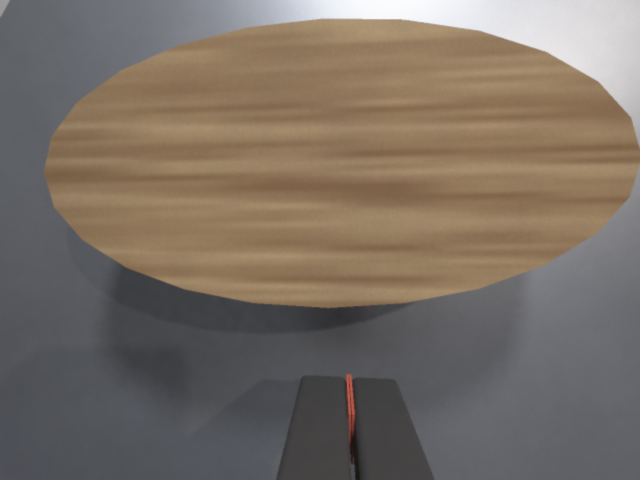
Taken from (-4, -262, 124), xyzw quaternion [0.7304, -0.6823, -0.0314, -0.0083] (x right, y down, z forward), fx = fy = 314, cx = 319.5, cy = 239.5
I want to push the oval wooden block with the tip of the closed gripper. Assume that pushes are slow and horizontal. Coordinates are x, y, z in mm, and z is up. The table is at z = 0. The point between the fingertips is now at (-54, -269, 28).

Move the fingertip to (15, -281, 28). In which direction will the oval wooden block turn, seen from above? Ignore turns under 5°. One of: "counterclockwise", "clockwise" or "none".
counterclockwise

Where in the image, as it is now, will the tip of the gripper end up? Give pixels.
(404, 170)

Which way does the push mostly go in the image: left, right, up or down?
up

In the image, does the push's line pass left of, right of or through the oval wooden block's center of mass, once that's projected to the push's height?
Right of it

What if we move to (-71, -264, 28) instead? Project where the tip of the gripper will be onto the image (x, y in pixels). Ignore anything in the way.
(328, 446)

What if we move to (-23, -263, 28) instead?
(335, 292)

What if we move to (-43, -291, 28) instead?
(425, 363)

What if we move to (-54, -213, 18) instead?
(187, 363)
